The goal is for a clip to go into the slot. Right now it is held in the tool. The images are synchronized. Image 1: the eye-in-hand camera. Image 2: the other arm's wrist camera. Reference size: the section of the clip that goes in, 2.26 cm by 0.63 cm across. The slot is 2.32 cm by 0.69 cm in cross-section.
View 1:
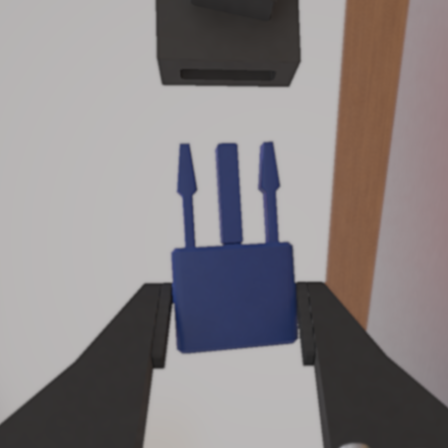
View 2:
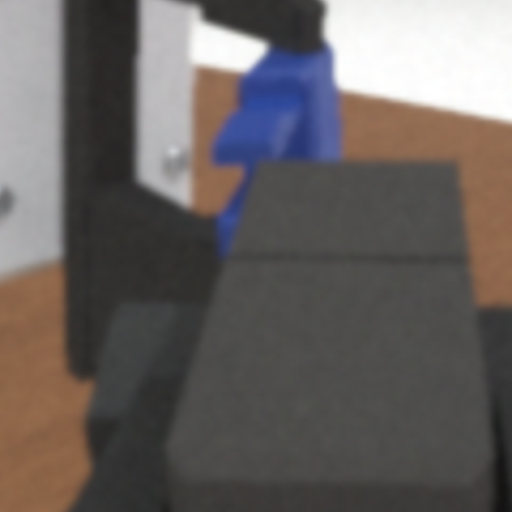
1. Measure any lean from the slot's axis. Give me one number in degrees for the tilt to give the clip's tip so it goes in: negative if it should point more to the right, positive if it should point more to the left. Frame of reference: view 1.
-1.7°
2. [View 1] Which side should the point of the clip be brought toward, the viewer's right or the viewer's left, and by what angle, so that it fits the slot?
The viewer's right, 1.7°
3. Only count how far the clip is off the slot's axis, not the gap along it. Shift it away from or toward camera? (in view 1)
Away
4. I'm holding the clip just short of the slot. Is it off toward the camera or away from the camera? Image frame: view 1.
It's off toward the camera.
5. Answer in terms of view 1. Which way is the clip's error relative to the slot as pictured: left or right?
Left
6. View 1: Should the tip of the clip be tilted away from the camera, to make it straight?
Yes
